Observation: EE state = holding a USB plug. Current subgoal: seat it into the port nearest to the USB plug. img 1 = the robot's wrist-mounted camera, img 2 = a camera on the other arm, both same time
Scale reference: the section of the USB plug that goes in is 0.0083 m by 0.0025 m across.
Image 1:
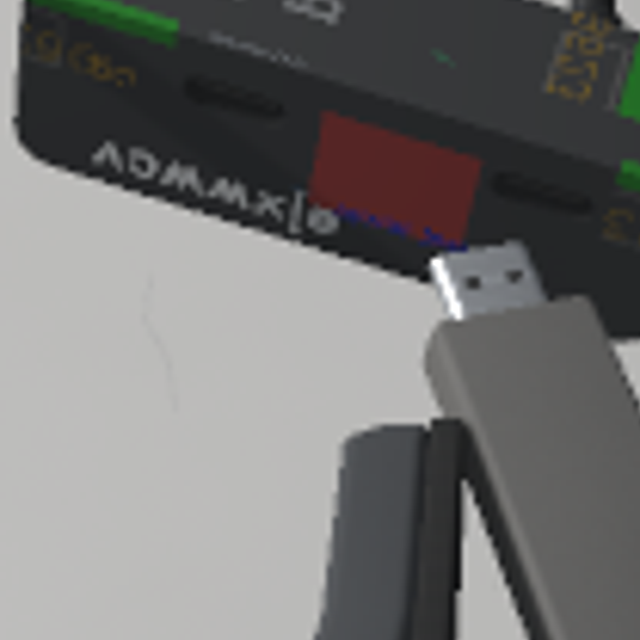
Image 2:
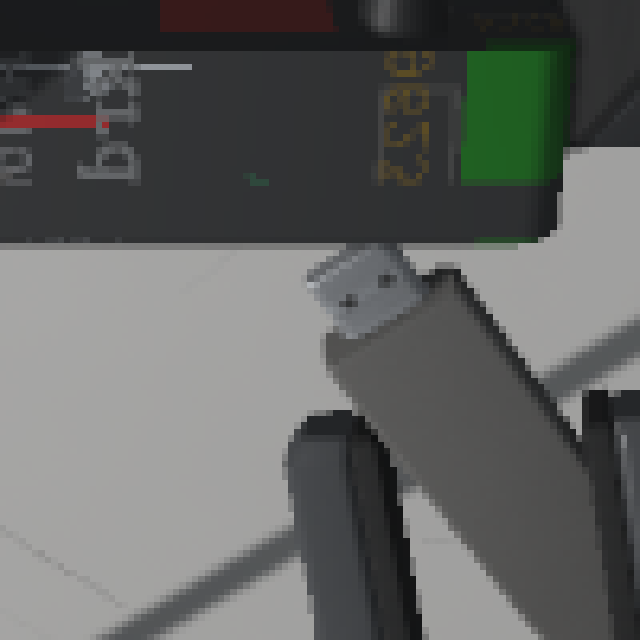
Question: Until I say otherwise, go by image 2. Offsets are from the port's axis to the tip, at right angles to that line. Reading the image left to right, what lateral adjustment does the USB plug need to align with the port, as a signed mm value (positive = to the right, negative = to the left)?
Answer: +3.9 mm
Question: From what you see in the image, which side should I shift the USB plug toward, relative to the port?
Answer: The right
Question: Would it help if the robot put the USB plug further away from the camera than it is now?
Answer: No
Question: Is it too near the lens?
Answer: No
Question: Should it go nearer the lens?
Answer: Yes
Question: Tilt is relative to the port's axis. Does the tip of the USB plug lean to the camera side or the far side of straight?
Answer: It leans to the camera side, by 9°.
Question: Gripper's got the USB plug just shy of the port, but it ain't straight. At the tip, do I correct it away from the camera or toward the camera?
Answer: Away
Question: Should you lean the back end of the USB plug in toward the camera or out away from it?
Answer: toward
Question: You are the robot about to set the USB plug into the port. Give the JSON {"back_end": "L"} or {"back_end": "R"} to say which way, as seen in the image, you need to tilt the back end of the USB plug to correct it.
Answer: {"back_end": "L"}
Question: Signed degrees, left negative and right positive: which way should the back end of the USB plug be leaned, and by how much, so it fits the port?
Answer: -34°
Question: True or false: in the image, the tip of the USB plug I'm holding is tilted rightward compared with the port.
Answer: False
